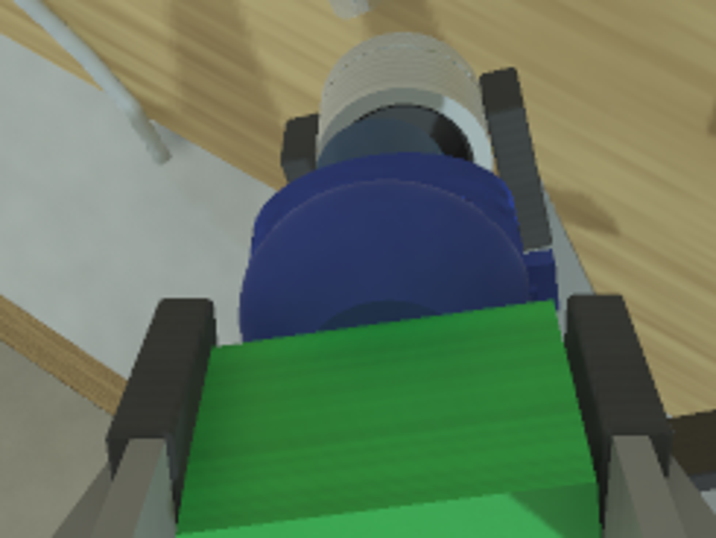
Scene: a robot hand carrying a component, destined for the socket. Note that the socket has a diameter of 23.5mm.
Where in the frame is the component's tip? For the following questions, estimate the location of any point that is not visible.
(381, 174)
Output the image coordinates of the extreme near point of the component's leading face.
(380, 117)
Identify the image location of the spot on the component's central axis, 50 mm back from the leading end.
(387, 358)
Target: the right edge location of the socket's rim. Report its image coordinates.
(469, 167)
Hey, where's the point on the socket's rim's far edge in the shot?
(404, 223)
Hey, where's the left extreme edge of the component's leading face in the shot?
(318, 175)
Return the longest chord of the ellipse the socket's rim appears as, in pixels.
131 px
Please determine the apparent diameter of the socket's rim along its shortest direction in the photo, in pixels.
113 px
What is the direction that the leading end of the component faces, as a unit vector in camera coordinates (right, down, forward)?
[-0.02, -0.57, 0.82]
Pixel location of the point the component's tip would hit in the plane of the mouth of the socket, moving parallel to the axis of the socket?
(381, 143)
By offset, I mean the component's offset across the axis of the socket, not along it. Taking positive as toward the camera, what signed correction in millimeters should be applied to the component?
-5.1 mm
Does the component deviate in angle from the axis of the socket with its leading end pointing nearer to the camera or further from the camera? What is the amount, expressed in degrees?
Further, 1 deg
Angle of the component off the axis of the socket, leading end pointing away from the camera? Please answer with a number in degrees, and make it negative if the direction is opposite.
1
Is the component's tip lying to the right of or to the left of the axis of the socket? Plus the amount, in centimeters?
Left, 0.39 cm
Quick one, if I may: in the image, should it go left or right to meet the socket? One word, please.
right
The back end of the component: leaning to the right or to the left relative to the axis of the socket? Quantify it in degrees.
Right, 1 deg
